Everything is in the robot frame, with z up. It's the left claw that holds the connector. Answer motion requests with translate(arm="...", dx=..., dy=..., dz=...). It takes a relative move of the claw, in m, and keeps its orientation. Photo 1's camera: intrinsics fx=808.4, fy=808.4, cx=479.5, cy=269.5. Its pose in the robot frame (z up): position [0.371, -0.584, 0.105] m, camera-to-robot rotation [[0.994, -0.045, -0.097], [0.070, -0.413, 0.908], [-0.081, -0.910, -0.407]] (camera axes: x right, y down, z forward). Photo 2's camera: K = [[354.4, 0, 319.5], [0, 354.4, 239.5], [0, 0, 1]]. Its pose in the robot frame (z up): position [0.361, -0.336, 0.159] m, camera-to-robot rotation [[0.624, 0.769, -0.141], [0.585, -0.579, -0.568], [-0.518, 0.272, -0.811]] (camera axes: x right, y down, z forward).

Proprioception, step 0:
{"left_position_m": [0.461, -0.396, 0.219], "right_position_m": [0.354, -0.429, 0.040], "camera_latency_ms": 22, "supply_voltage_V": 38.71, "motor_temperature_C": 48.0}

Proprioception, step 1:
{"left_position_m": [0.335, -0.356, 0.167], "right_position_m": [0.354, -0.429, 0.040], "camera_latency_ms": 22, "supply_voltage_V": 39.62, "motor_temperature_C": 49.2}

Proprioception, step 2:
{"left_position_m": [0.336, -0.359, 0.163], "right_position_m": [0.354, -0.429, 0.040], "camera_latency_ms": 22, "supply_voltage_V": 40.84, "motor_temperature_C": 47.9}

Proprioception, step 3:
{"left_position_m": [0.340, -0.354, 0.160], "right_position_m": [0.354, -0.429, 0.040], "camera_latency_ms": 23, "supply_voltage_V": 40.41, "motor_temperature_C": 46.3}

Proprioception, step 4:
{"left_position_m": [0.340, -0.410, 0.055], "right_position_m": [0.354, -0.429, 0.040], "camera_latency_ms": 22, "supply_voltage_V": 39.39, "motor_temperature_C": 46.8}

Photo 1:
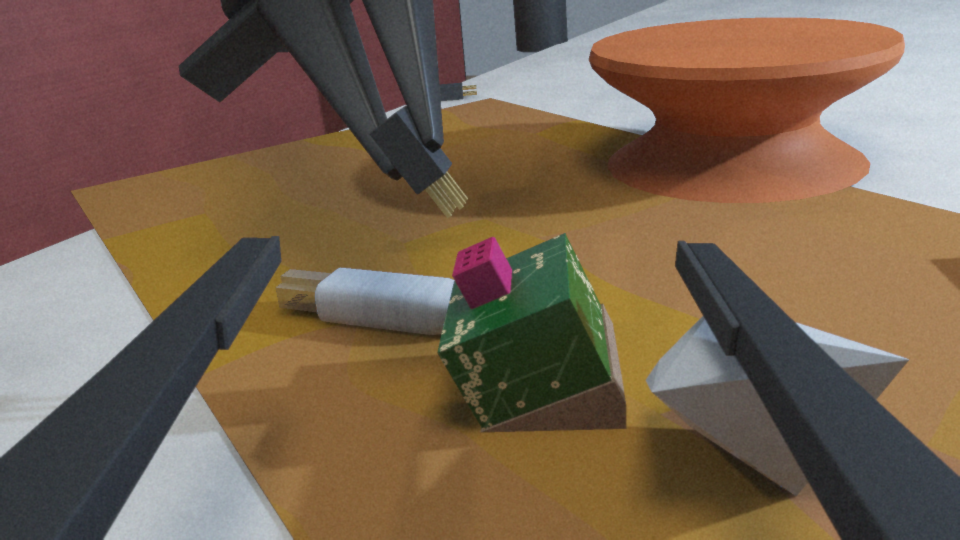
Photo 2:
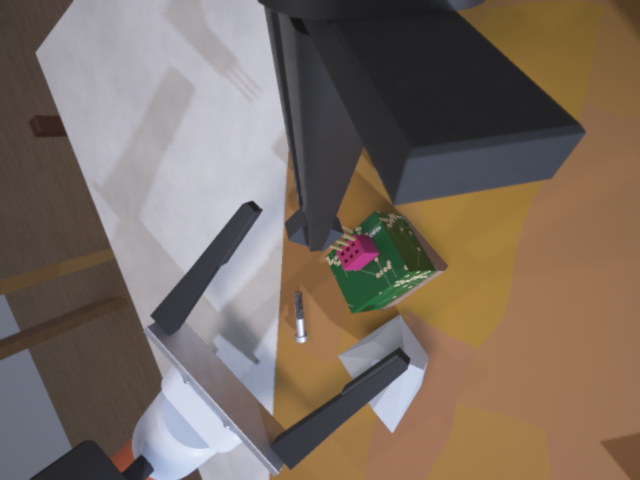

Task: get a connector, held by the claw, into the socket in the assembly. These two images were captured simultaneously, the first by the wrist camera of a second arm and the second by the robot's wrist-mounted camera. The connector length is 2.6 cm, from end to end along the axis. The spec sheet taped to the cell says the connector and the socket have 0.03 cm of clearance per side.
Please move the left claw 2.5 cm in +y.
translate(arm="left", dx=0.000, dy=0.025, dz=0.000)
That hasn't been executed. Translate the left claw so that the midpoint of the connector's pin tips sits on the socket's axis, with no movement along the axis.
translate(arm="left", dx=0.000, dy=-0.008, dz=0.000)
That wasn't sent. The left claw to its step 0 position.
translate(arm="left", dx=0.121, dy=0.014, dz=0.164)
